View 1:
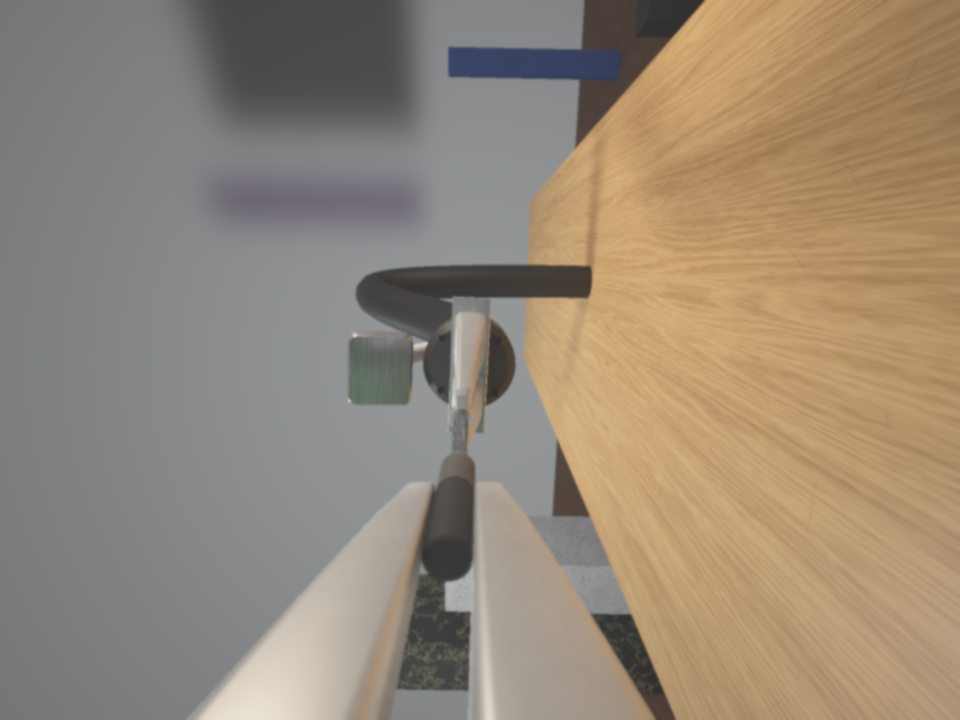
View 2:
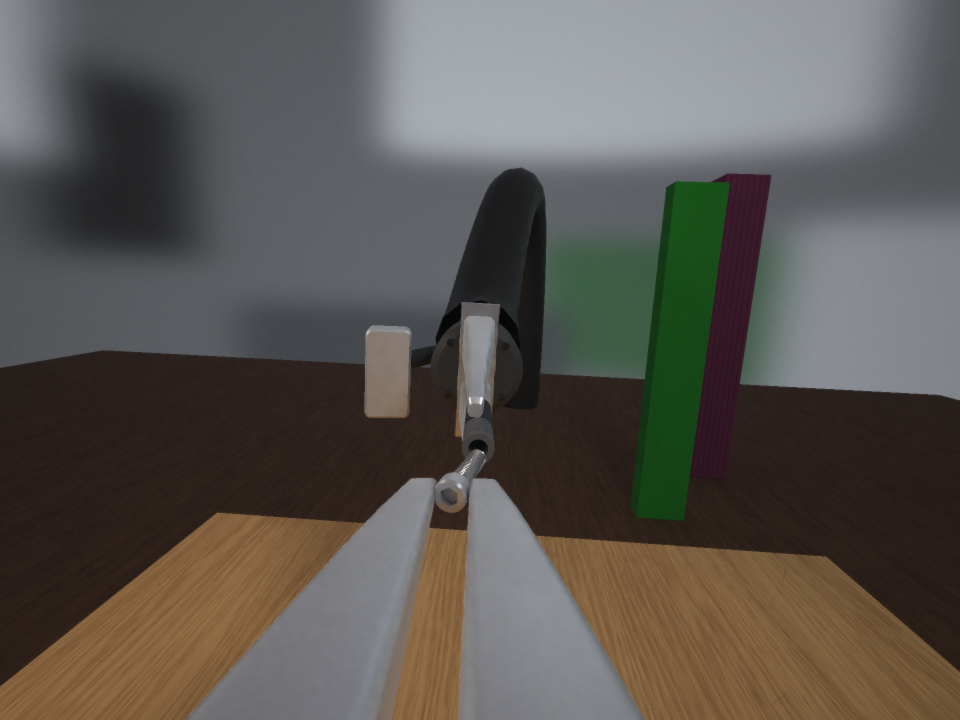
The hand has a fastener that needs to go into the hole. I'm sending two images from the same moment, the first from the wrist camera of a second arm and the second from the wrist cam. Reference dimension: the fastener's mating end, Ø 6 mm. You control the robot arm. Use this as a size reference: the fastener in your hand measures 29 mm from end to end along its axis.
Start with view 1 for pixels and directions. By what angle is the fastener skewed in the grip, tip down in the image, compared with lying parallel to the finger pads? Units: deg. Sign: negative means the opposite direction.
+15

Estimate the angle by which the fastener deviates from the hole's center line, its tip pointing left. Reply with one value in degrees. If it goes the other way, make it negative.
-2

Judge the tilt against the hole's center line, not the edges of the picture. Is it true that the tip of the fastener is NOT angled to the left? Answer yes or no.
yes

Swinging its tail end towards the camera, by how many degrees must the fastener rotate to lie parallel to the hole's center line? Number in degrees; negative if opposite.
-15

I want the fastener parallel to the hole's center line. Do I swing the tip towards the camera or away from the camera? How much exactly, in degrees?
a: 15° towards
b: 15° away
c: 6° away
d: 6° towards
a

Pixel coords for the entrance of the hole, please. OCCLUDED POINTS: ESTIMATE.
[458, 468]

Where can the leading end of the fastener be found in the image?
[458, 458]

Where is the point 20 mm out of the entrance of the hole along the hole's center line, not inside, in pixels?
[460, 446]

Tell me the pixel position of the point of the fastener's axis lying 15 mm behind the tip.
[460, 433]

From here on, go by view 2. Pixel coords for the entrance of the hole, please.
[478, 448]

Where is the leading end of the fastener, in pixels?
[477, 457]

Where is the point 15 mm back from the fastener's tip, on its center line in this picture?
[464, 476]

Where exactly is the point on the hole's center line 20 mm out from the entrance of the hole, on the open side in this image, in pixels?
[477, 474]

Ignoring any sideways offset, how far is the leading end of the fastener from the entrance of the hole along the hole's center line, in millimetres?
8.0 mm

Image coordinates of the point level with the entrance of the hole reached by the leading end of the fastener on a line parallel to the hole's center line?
[477, 448]

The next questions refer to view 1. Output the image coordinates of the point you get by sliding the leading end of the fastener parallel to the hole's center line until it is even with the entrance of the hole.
[457, 468]
